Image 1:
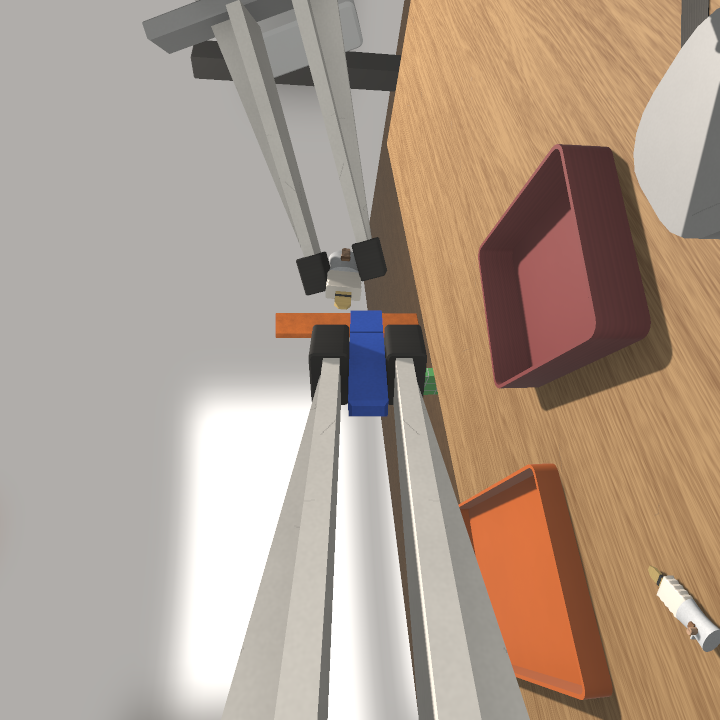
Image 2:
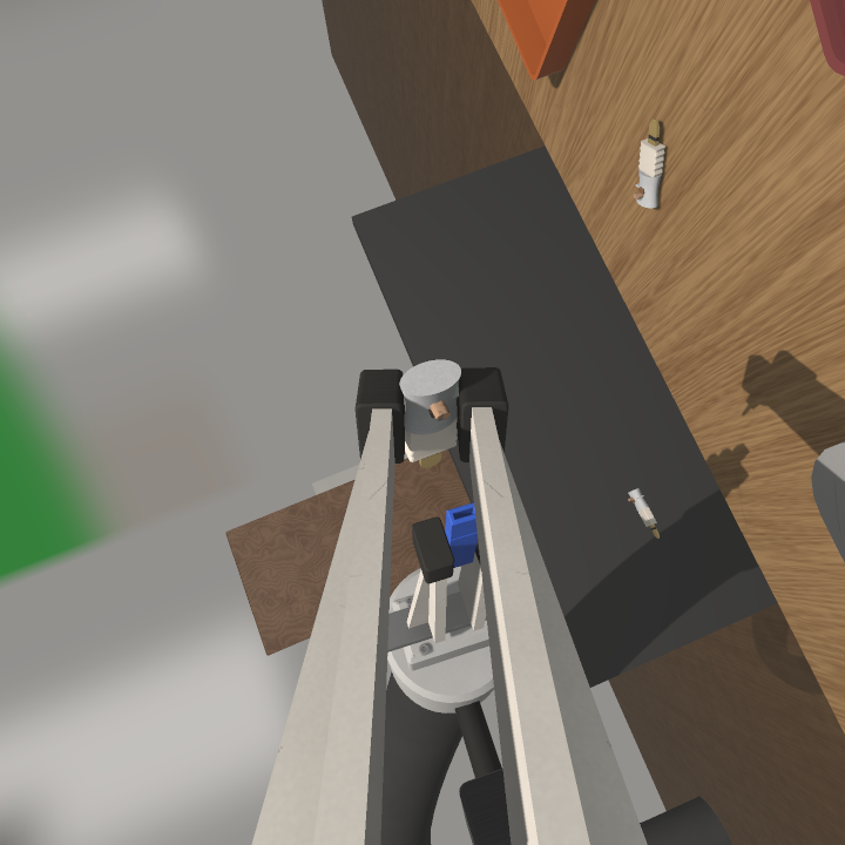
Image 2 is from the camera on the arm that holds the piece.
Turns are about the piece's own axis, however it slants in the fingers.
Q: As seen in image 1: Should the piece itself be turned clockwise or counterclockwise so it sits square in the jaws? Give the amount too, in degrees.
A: 22° counterclockwise
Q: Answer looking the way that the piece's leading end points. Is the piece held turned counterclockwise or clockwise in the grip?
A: counterclockwise
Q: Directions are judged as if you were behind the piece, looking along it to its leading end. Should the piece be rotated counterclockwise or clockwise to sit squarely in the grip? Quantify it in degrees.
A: 22° clockwise
